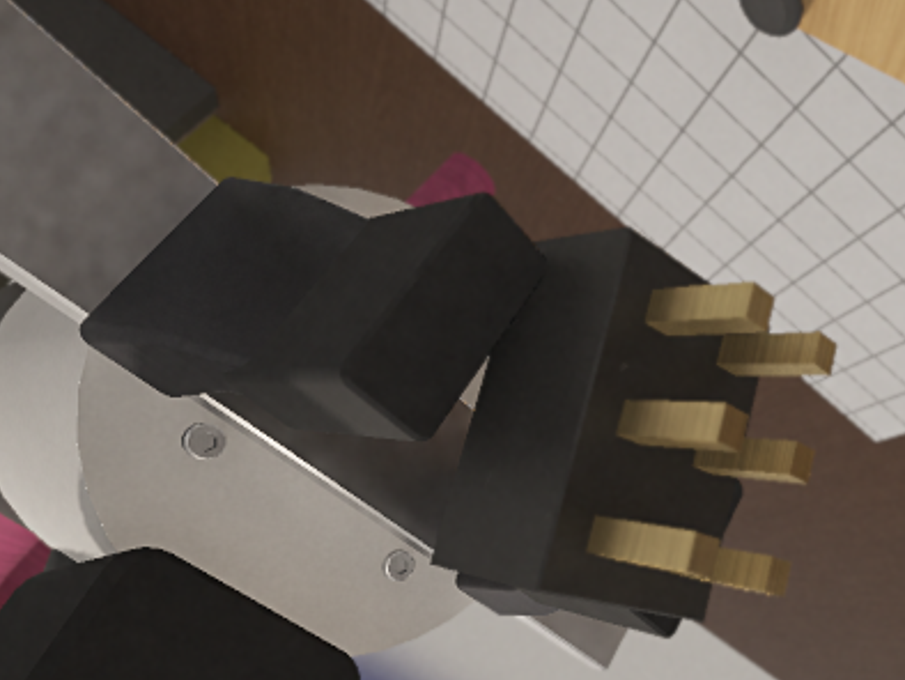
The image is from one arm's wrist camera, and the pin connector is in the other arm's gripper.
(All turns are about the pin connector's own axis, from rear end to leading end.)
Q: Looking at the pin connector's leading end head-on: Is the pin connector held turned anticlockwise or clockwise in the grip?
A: anticlockwise
